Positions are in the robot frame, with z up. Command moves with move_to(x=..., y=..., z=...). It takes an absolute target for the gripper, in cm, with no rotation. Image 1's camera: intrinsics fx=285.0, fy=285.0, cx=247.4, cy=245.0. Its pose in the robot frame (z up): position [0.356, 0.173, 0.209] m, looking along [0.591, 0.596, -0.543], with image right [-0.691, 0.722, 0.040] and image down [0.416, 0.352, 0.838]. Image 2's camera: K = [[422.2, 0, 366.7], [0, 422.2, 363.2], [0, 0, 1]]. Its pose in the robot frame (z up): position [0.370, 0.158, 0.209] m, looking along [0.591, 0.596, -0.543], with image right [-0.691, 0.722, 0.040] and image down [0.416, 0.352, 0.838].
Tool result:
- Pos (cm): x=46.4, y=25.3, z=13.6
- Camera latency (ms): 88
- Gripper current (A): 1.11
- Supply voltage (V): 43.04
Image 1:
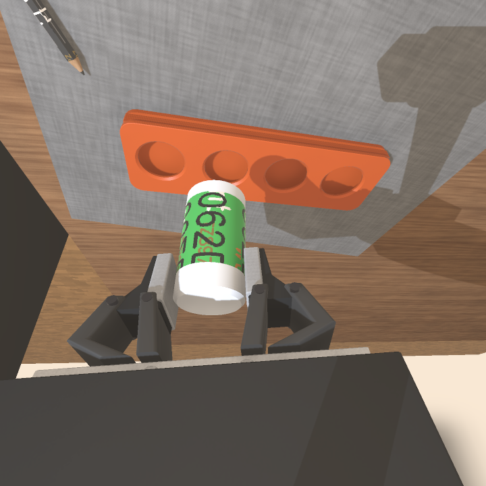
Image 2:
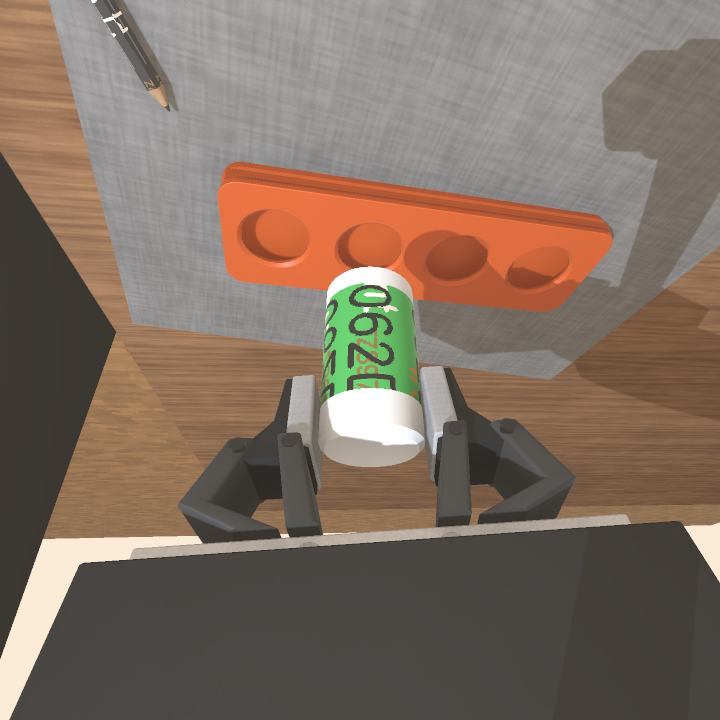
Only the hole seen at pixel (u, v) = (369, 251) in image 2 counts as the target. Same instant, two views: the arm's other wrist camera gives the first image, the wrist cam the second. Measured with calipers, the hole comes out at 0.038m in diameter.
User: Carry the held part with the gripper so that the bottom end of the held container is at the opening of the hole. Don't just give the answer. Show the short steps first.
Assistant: Now at x=46.4, y=25.3, z=13.6
Move by x=2.7, y=3.0, z=-7.0
x: 46.4 + 2.7 = 49.1
y: 25.3 + 3.0 = 28.3
z: 13.6 - 7.0 = 6.6
So: move_to(x=49.1, y=28.3, z=6.6)
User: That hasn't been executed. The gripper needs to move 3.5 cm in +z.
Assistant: move_to(x=46.4, y=25.3, z=17.1)
